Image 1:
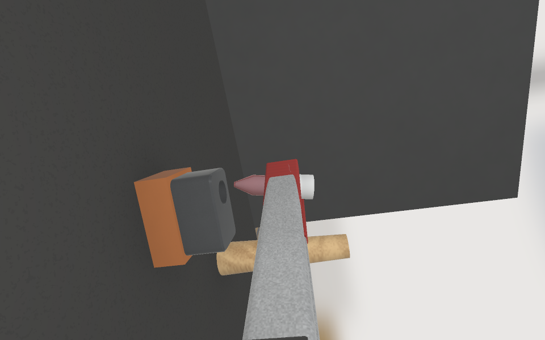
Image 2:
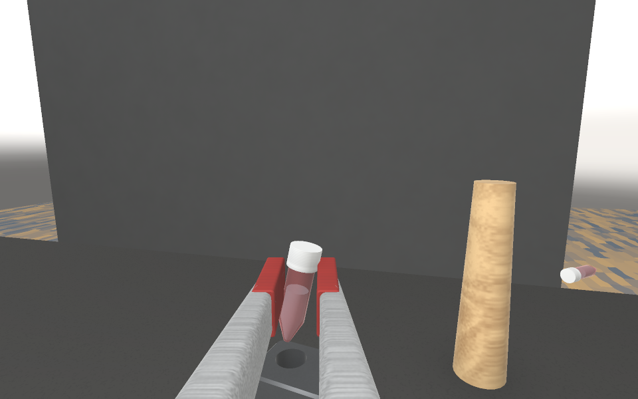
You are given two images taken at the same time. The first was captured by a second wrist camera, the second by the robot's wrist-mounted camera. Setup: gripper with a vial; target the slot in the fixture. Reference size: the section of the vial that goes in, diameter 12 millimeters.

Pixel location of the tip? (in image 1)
(234, 184)
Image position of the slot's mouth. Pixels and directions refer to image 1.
(222, 191)
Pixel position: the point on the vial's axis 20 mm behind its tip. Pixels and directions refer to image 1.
(268, 185)
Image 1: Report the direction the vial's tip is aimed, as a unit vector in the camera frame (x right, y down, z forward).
[-1.00, -0.03, 0.00]
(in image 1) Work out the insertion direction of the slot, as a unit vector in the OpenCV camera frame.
[-0.98, 0.14, 0.12]
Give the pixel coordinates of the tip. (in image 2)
(286, 340)
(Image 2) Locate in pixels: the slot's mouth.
(291, 358)
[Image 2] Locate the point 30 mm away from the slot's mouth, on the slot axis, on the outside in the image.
(290, 296)
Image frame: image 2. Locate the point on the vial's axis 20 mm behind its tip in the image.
(295, 300)
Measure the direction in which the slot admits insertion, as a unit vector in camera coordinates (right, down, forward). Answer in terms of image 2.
[0.00, 0.99, 0.16]
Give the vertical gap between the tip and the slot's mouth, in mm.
7
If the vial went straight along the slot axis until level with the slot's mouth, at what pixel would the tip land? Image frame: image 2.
(287, 354)
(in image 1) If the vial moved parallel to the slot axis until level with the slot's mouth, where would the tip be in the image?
(222, 185)
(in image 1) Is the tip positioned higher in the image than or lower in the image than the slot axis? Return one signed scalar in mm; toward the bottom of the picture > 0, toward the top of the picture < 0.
-3
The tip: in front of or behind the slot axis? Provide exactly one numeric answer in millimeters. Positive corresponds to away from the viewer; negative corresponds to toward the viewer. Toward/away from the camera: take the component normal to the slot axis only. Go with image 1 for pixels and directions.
1
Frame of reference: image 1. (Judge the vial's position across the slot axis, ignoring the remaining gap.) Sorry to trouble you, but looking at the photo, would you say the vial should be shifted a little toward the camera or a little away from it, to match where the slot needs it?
toward
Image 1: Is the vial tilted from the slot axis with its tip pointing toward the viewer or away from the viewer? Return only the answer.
Toward
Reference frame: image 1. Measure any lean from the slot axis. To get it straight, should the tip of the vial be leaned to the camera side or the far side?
Lean it 7° to the far side.
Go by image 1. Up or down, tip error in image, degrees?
Up 9°
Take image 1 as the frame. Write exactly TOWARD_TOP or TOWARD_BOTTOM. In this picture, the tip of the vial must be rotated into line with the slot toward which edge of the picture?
TOWARD_BOTTOM
